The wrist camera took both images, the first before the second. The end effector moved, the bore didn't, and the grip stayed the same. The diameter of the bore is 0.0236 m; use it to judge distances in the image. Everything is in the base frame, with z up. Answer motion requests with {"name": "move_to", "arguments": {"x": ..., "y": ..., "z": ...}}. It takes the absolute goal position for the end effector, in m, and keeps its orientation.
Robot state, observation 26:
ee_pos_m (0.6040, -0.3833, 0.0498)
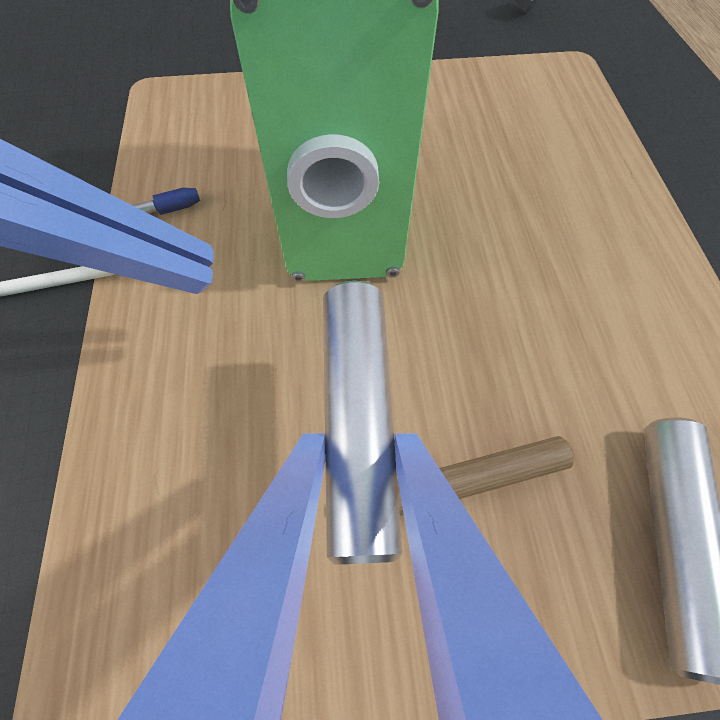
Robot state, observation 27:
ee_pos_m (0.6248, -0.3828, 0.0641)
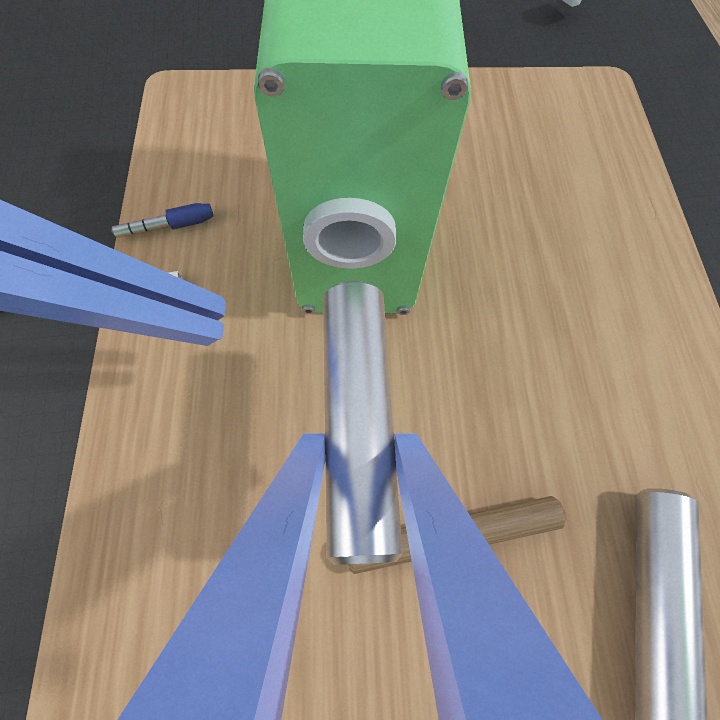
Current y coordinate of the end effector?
-0.3828
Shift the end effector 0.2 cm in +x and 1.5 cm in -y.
{"name": "move_to", "arguments": {"x": 0.6268, "y": -0.3978, "z": 0.0641}}
